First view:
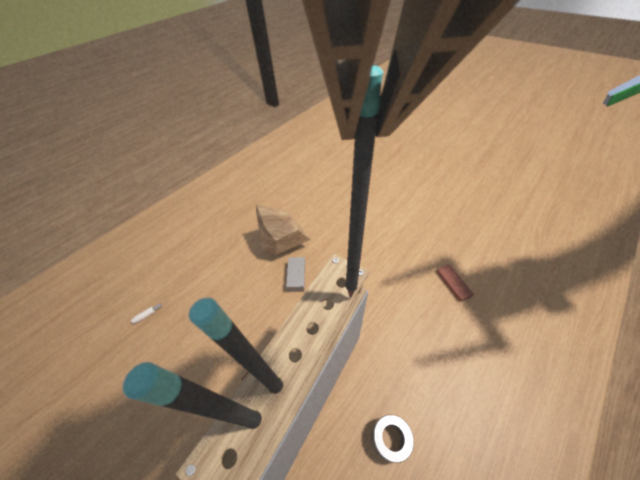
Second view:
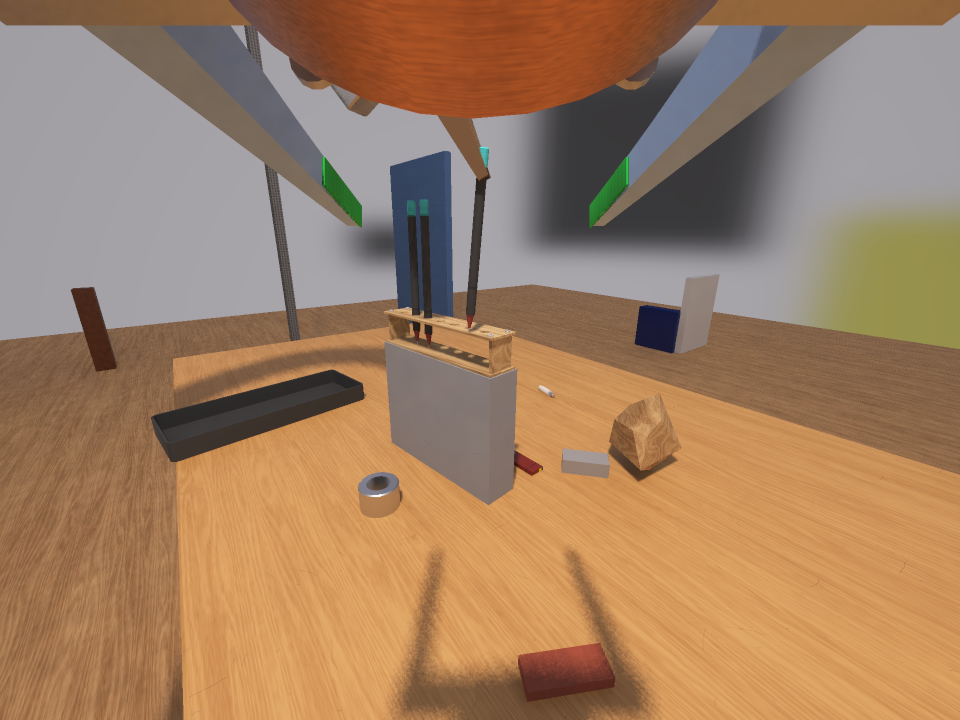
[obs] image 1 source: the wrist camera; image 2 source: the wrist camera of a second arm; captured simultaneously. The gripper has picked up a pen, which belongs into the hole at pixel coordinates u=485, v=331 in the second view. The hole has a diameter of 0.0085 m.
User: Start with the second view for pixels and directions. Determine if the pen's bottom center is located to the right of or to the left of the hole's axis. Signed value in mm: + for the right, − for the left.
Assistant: -14
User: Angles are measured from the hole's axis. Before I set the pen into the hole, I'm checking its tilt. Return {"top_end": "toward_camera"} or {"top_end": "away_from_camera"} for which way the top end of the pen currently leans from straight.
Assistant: {"top_end": "toward_camera"}
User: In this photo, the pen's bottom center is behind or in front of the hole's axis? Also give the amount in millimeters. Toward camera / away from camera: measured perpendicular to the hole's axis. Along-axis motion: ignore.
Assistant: In front, 2 mm
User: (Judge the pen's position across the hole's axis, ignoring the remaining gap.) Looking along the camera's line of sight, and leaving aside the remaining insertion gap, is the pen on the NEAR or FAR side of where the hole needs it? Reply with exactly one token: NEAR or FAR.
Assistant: NEAR
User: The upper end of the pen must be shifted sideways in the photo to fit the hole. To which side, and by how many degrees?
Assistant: Left, 5°
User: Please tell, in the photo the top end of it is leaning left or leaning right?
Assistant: right
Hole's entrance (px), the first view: (341, 282)
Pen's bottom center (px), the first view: (350, 298)
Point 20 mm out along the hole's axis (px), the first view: (342, 268)
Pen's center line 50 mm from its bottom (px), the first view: (354, 253)
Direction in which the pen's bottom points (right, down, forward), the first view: [0.04, 0.68, 0.73]
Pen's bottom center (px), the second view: (468, 332)
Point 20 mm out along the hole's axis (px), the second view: (485, 308)
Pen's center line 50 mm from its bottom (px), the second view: (473, 273)
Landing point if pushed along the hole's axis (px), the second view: (468, 332)
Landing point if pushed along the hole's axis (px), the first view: (350, 298)
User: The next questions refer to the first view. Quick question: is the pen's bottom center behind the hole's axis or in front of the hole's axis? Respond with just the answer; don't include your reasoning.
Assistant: In front
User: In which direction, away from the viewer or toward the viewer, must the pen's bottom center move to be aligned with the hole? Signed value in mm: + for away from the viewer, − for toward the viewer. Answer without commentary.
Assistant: 13
